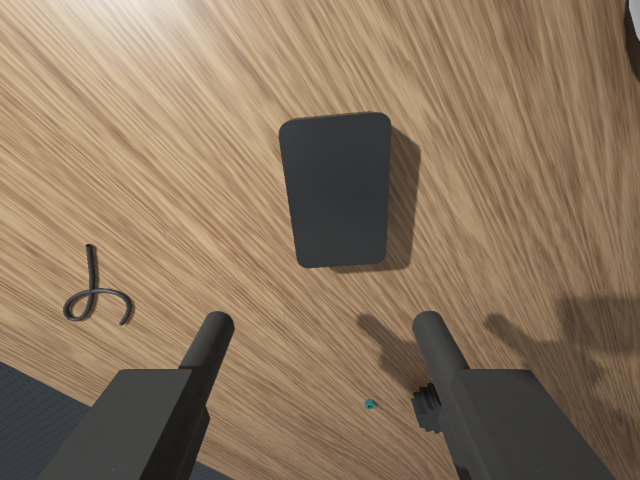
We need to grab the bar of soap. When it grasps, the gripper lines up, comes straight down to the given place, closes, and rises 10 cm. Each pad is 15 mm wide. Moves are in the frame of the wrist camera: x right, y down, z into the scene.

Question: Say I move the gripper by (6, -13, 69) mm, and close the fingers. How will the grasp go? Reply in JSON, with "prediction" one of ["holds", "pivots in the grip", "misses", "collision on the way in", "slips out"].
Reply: {"prediction": "misses"}

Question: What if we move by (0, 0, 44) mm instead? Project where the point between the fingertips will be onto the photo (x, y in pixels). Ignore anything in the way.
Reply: (322, 298)

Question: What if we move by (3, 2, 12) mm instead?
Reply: (329, 318)

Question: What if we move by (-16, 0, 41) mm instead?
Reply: (295, 299)

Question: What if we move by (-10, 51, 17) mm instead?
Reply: (301, 415)

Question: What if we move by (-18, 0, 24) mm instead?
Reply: (287, 307)

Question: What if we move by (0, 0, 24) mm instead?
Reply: (322, 307)

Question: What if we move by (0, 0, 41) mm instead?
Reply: (322, 299)

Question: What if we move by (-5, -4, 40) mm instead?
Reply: (314, 292)
